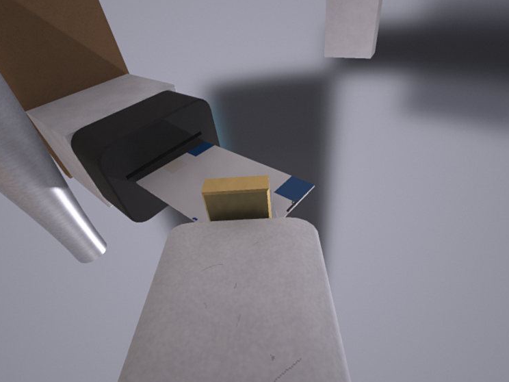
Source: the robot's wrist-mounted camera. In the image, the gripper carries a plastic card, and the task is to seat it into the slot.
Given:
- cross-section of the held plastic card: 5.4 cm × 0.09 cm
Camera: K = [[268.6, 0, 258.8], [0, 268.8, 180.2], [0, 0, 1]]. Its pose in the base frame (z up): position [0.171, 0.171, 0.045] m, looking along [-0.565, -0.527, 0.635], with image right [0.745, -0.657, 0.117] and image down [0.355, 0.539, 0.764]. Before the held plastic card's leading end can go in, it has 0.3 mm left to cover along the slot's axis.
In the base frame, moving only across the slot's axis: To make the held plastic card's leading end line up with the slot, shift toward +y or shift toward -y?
+y

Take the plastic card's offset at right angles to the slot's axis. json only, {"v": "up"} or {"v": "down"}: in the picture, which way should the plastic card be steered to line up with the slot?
{"v": "up"}

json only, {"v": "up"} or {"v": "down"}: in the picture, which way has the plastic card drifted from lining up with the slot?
{"v": "down"}

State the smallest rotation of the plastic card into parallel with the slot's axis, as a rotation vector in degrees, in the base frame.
[0, 1, 0]

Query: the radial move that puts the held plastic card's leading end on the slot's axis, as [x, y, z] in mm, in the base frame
[0.1, 2.2, -6.7]

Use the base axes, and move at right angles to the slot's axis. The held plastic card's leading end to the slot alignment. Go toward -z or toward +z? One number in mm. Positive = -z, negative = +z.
7

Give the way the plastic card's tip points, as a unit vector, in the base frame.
[-1.00, 0.04, -0.01]

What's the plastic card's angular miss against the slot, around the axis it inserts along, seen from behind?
3 degrees clockwise

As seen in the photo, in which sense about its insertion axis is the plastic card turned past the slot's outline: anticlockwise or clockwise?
clockwise

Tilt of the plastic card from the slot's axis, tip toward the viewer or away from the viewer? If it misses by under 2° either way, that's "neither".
neither

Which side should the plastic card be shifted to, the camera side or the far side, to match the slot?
The camera side, 7 mm.
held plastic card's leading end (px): (174, 160)
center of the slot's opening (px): (167, 153)
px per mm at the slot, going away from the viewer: 1.4
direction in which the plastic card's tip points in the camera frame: [-0.77, -0.34, 0.54]
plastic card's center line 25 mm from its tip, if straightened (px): (199, 173)
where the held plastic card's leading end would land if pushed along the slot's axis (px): (173, 160)
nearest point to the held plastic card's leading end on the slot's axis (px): (167, 153)
